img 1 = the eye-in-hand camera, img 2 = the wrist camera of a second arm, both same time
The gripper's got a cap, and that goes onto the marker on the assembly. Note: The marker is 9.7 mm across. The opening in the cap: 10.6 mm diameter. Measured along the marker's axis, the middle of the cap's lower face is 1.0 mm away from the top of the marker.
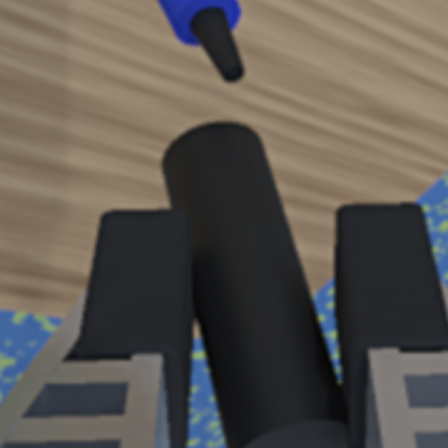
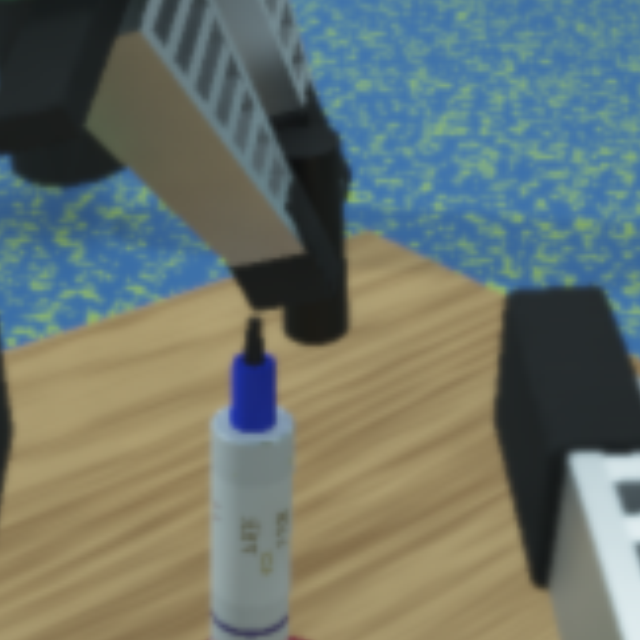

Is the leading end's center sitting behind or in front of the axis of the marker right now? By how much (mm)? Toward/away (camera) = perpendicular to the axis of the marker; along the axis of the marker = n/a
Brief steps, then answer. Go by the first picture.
The first picture: leading end at (212, 156), marker at (234, 74)
The second picture: leading end at (316, 327), marker at (254, 318)
Let g be the gap along the axis, d the offset away from the first picture's camera, and s the offset to the right in the first picture
s ≈ -6.5 mm
In the first picture it looks 7.9 mm out along the axis: 0.78 g + 0.63 d + 0.02 s = 7.9
In the second picture it looks 12.0 mm across the axis (right is positive): 0.99 d - 0.1 s = 12.0
Solving: g = 1.0 mm, d = 11.5 mm
So: behind, 11.5 mm

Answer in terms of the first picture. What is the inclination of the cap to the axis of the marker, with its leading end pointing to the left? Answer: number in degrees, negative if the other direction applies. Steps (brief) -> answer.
Leading end at (212, 156)
30 mm back along its center line: (269, 363)
If it were straight, that would be at (304, 363)
The difference has a component of 30.8 px to the left
At about 9.42 px/mm, that's 30.8 / 9.42 = 3.3 mm
Its tail end leans asin(3.3 / 30) = 6° that way, so its leading end points to the right
So: -6

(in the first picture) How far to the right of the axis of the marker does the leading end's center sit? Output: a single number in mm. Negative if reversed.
-6.5

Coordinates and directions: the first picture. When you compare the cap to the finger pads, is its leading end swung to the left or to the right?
left

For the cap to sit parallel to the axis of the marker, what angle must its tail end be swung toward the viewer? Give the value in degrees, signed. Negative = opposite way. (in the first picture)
-6

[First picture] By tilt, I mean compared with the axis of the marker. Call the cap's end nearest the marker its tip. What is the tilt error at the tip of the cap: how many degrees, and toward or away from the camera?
6° away from the camera
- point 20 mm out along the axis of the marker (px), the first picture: (298, 205)
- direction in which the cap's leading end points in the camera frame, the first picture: [-0.23, -0.66, 0.72]
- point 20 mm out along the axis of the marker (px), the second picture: (255, 226)
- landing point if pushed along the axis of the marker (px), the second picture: (316, 332)
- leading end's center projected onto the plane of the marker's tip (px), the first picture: (209, 150)
